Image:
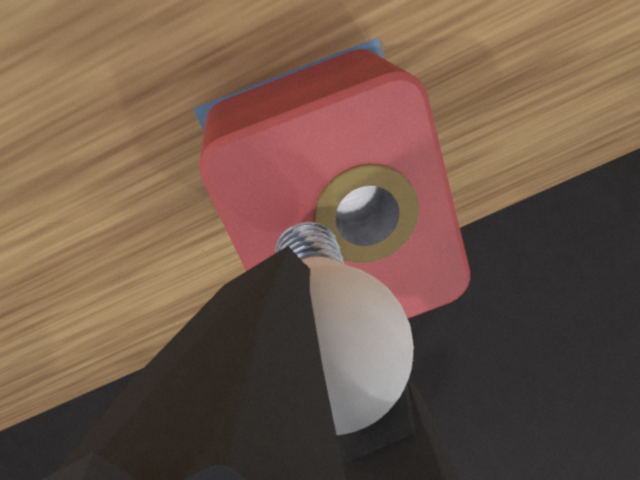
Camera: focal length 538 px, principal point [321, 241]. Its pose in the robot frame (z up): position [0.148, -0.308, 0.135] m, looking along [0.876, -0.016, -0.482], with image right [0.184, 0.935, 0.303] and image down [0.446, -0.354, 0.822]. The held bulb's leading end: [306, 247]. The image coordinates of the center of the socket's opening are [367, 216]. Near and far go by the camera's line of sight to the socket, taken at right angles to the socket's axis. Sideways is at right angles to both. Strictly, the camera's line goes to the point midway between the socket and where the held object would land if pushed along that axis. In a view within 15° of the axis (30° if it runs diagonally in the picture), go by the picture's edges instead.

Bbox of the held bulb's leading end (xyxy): [277, 222, 334, 270]
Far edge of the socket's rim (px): [377, 243]
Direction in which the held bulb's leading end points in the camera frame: [-0.15, -0.54, 0.83]
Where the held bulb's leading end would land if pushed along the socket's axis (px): [302, 233]
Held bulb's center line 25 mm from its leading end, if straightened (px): [320, 297]
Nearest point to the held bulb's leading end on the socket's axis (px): [375, 229]
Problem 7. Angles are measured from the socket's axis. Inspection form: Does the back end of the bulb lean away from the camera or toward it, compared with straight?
The back end leans 6° away from the camera.
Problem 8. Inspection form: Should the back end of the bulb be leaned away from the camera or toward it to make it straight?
The back end should be leaned 6° toward the camera.
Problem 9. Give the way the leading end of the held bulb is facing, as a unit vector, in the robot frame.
[0.45, 0.04, -0.89]
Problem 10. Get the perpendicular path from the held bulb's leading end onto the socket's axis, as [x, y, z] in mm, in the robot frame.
[2.1, 18.9, 1.4]
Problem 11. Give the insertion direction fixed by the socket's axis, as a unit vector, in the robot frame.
[0.55, 0.00, -0.84]
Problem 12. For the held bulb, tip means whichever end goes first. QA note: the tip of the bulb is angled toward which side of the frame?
Right
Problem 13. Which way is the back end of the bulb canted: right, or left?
It's canted left.
